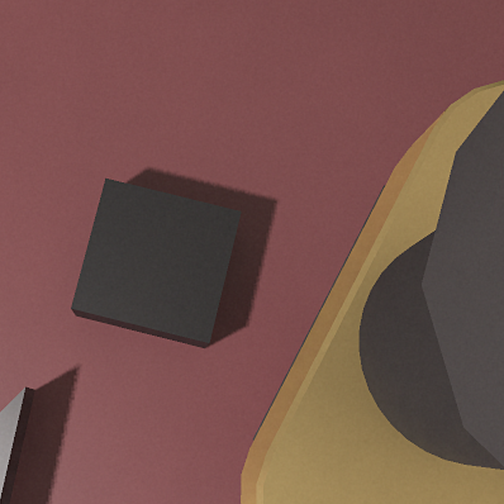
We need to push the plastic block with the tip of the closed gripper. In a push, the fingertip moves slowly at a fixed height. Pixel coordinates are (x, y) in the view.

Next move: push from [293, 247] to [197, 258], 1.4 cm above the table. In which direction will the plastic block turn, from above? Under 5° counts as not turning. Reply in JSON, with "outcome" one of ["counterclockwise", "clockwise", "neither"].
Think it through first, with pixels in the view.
In the view, it goes mostly left.
The center of mass is at [156, 265].
The push's line passes through the center of mass.
Pushing left, through the center of mass, slides it with almost no turn.
Answer: {"outcome": "neither"}
